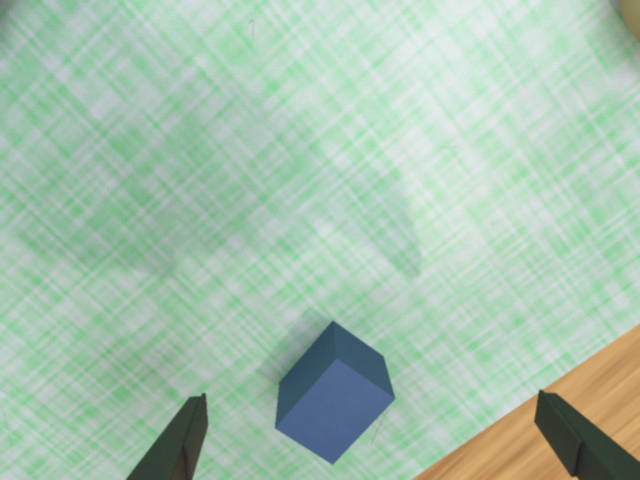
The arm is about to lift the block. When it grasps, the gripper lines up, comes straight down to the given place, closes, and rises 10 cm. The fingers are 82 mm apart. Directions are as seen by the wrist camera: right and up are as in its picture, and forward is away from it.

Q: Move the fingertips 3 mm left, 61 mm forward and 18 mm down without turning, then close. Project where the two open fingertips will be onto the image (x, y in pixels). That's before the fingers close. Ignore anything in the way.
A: (237, 400) and (457, 398)

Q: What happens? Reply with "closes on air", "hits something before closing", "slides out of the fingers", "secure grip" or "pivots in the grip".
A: secure grip

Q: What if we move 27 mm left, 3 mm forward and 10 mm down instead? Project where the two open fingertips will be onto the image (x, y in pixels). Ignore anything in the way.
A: (105, 444) and (426, 440)

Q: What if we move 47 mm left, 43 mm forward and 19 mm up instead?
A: (94, 308) and (340, 306)

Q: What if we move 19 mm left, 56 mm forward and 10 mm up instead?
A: (189, 328) and (416, 326)

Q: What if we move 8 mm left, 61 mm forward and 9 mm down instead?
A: (222, 377) and (443, 374)
